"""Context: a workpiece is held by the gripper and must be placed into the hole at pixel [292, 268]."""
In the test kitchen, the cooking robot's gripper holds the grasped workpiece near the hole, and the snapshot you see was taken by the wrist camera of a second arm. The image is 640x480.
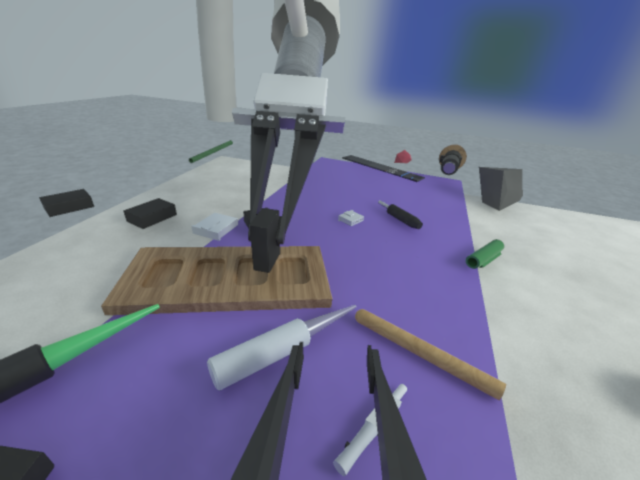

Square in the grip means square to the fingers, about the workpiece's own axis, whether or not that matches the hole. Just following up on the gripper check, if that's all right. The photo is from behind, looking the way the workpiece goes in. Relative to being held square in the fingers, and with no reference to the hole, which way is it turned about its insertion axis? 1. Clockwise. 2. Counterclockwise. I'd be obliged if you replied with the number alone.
1
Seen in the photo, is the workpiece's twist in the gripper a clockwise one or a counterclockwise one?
It's a clockwise twist.
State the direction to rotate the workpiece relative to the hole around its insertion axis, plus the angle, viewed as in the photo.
counterclockwise, 19°
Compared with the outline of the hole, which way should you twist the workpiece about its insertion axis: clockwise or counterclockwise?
Twist it counterclockwise.
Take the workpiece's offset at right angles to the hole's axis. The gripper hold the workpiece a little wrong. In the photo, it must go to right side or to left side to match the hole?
Right side
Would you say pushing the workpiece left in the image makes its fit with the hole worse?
Yes
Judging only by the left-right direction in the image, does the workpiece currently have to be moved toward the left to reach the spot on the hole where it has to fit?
No
